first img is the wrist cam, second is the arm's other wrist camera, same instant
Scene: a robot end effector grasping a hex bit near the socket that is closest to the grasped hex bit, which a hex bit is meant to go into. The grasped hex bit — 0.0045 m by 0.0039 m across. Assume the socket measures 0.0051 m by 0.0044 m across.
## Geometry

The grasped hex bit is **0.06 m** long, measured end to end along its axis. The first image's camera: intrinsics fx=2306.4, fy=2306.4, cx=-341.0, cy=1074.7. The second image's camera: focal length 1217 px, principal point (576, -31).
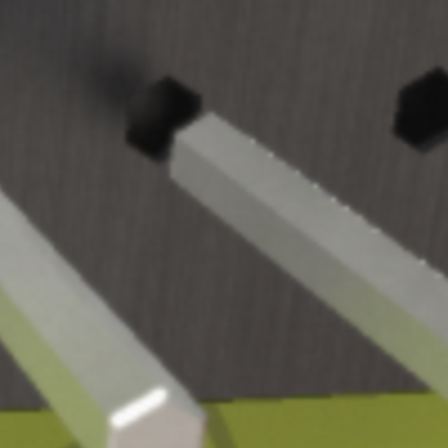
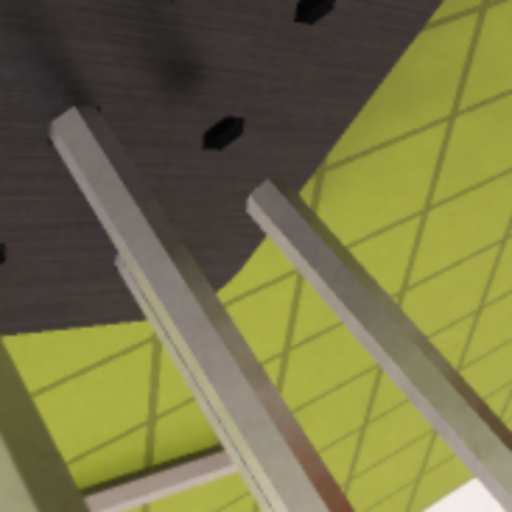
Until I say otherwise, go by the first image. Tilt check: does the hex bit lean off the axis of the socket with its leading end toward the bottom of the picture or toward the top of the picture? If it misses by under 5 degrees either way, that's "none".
none
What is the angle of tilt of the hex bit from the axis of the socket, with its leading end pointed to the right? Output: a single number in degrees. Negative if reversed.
-4
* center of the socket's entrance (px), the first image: (163, 120)
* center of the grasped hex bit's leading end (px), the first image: (203, 152)
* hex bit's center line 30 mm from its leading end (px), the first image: (441, 333)
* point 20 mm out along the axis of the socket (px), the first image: (273, 206)
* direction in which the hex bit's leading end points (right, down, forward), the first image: [-0.19, -0.59, 0.78]
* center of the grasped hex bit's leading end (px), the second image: (263, 192)
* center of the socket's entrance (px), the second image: (223, 133)
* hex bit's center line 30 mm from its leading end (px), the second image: (465, 421)
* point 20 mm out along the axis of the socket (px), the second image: (328, 282)
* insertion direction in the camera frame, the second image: [-0.62, -0.62, 0.48]
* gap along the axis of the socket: 8 mm
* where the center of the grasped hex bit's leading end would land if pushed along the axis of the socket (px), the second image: (222, 134)
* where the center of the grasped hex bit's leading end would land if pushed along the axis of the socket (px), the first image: (161, 120)
